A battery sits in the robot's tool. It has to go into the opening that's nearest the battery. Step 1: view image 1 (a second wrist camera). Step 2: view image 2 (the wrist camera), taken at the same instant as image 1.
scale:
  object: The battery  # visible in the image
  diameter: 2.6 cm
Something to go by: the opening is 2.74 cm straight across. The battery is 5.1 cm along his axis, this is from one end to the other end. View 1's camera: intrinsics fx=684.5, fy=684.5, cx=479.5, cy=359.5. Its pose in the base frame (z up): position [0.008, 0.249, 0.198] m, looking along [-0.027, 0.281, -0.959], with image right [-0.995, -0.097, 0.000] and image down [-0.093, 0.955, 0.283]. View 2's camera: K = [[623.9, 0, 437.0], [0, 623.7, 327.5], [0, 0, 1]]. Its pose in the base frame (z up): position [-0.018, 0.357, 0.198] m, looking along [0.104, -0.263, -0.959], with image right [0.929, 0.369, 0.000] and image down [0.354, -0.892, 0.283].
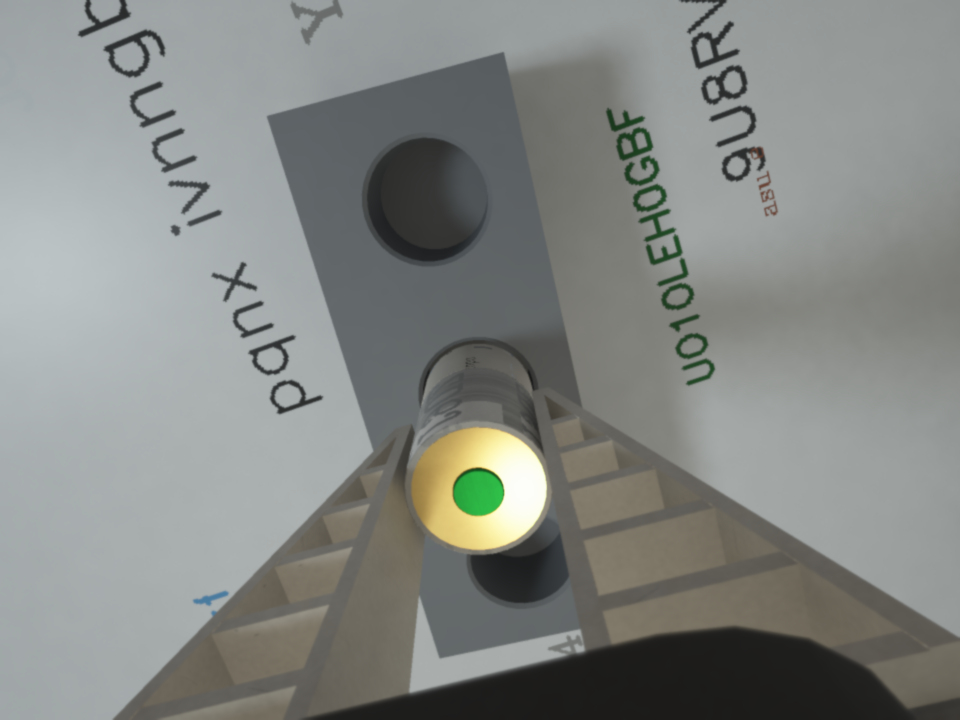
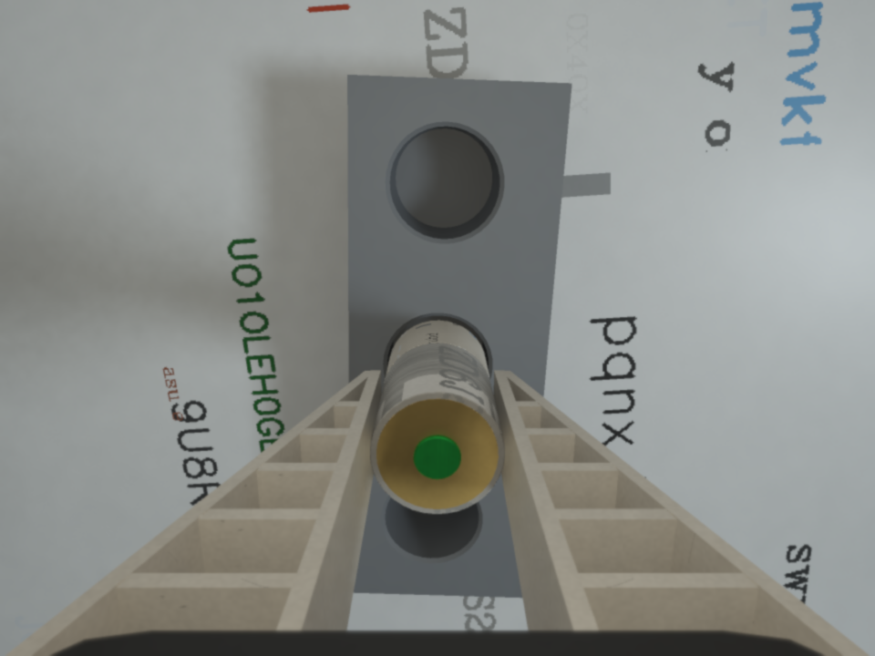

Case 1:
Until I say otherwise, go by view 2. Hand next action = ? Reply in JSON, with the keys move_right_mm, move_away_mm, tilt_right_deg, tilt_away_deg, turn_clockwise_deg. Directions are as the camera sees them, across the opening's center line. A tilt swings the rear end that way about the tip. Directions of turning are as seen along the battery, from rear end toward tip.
{"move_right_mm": 0.1, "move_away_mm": -0.2, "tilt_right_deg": 0, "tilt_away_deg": 0, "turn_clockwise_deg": 0}
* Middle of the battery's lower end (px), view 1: [478, 394]
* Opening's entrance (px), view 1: [478, 395]
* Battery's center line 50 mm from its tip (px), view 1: [478, 490]
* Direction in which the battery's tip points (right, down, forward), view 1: [0.00, -0.28, 0.96]
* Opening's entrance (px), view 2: [437, 365]
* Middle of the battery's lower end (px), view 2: [437, 366]
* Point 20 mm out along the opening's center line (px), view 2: [438, 394]
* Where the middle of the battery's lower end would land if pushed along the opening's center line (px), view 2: [437, 366]
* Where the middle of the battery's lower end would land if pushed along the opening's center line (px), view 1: [478, 394]
